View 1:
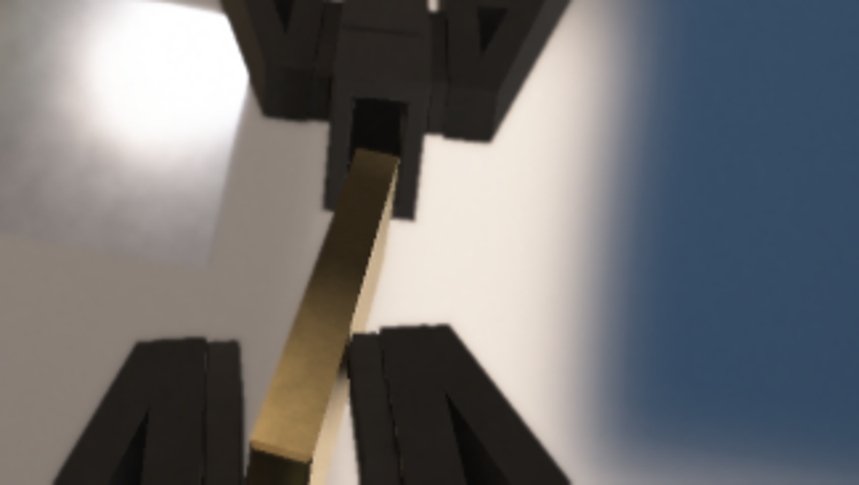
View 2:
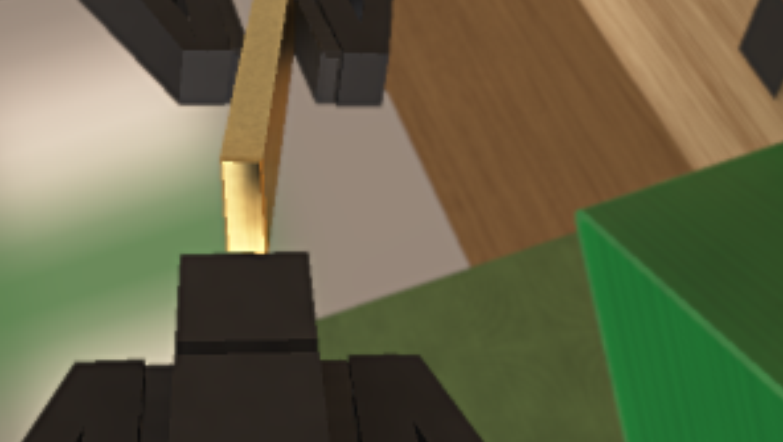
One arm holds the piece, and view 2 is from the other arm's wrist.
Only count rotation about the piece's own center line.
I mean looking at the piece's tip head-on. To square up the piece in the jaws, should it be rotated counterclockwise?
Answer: No

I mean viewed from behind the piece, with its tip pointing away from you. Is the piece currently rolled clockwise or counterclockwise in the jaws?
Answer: Clockwise
